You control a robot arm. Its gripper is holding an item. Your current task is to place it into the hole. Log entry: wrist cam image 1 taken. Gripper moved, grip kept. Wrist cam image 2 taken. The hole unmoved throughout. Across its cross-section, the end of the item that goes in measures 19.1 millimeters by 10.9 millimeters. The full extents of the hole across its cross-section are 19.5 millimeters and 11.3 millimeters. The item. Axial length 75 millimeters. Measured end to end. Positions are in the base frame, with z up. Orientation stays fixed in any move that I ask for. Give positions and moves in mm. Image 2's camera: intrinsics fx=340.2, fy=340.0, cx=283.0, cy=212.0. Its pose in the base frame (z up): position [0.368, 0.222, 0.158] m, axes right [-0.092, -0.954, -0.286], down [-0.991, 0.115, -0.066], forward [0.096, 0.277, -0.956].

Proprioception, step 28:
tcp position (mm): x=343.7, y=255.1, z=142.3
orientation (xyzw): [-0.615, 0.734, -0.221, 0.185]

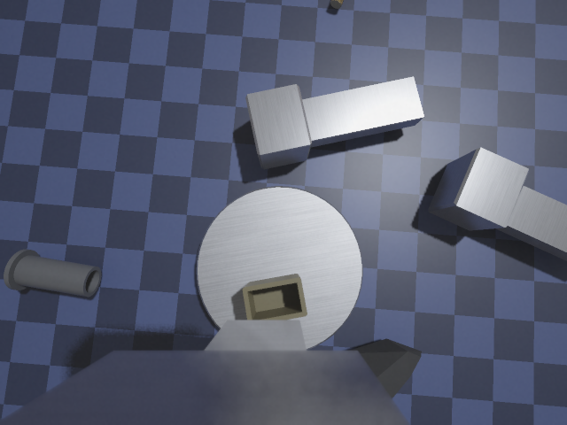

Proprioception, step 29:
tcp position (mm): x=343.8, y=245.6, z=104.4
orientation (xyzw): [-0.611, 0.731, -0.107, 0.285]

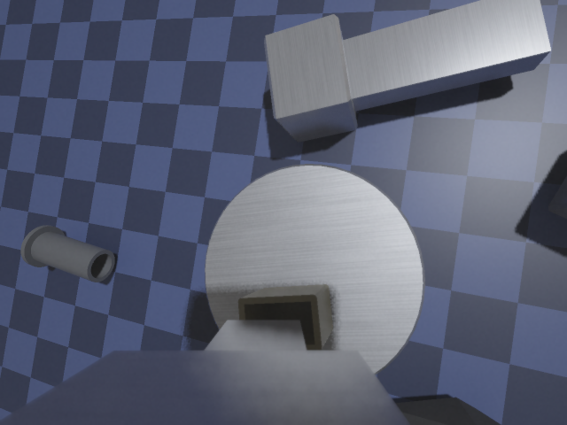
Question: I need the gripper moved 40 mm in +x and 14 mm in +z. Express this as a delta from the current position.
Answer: x=40.0, y=0.0, z=14.0
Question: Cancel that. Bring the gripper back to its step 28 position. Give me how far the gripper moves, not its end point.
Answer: x=-0.1, y=9.5, z=37.9
